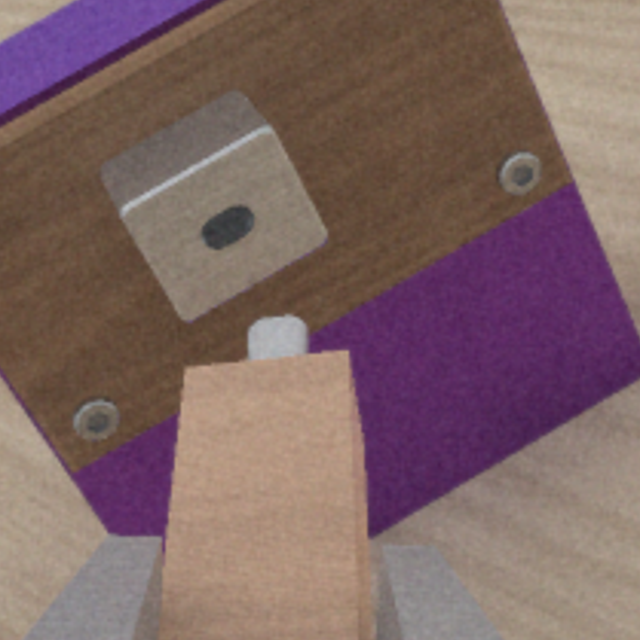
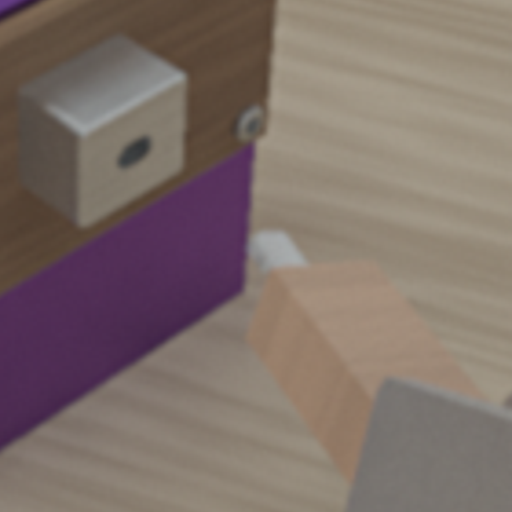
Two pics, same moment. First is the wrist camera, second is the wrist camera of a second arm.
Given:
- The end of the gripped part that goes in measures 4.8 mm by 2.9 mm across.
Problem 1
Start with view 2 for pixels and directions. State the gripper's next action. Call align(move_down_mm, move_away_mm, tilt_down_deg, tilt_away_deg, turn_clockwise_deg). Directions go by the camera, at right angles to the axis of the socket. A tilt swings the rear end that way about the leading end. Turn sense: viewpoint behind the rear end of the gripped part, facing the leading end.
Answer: align(-0.2, 1.7, -14, 14, -16)
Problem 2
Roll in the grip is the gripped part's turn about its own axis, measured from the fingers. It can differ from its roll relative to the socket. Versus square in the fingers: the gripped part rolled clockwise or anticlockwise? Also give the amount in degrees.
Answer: Anticlockwise, 10°
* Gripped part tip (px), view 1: [278, 330]
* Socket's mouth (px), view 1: [227, 227]
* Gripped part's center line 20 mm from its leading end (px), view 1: [273, 498]
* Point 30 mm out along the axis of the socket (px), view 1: [330, 383]
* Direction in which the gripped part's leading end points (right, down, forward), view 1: [0.03, -0.51, 0.86]
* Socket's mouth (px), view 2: [135, 152]
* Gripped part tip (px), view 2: [266, 242]
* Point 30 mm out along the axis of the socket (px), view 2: [332, 284]
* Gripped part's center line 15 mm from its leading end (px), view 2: [333, 331]
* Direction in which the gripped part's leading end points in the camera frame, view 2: [-0.37, -0.59, 0.72]
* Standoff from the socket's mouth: 21.6 mm
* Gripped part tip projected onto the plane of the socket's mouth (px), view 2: [127, 149]
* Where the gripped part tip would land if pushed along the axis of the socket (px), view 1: [211, 224]
